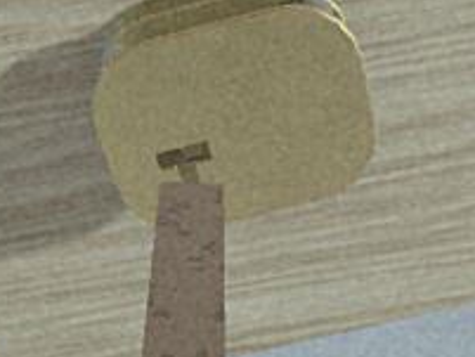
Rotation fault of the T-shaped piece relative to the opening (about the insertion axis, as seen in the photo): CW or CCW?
CW

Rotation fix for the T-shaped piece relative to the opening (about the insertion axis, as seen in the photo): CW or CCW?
CCW

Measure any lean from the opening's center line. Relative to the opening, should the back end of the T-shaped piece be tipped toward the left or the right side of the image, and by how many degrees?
Toward the right side, 1.7 degrees

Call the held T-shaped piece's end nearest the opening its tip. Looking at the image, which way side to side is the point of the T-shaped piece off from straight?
Right

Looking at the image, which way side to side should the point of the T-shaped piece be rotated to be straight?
Left

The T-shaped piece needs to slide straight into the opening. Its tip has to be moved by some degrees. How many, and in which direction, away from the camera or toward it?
2.2 degrees, away from the camera.

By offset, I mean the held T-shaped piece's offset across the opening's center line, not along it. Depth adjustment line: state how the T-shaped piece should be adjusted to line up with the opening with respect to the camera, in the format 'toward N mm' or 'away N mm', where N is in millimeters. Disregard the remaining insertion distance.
away 9 mm

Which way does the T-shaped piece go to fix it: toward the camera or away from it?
Away from the camera, 9 mm.

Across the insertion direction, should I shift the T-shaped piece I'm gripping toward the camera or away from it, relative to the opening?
I should shift it away from the camera.
